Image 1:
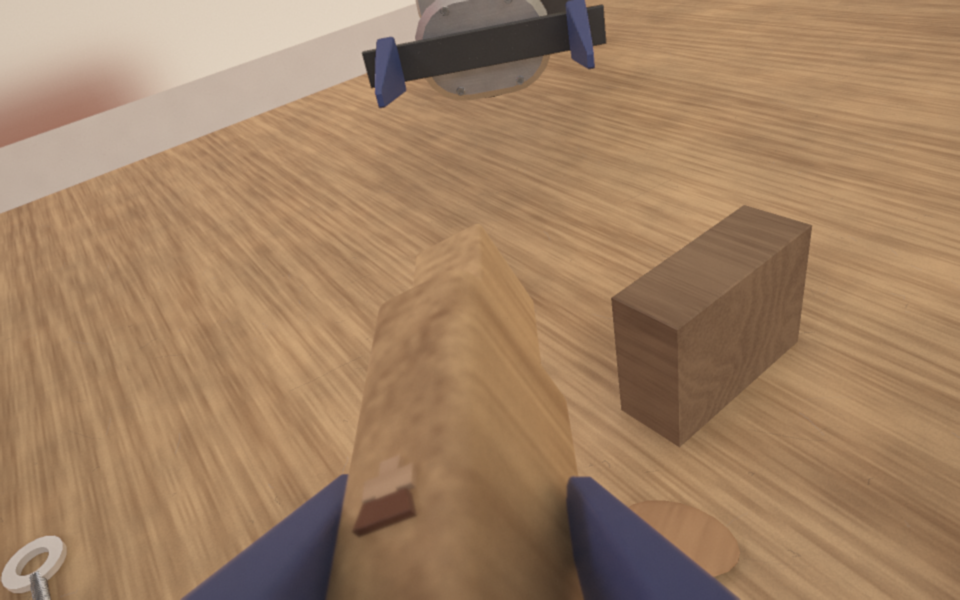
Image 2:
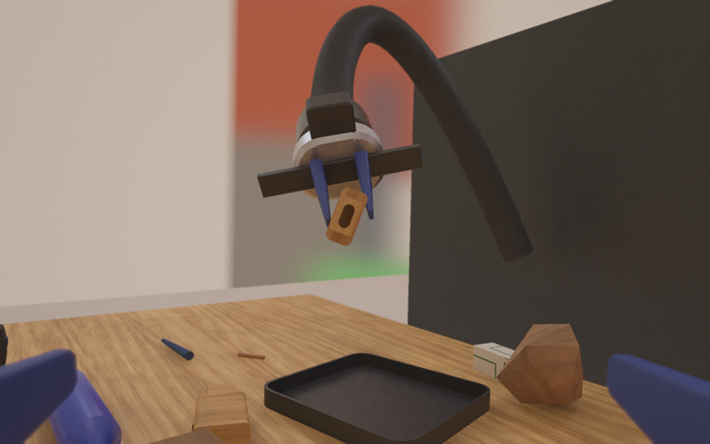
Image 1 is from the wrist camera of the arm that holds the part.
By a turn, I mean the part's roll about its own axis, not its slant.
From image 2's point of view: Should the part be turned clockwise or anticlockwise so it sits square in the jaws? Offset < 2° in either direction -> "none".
anticlockwise
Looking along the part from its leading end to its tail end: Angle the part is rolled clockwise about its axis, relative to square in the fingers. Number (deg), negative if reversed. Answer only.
32
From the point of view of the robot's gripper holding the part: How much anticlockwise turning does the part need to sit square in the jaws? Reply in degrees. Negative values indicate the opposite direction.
-32
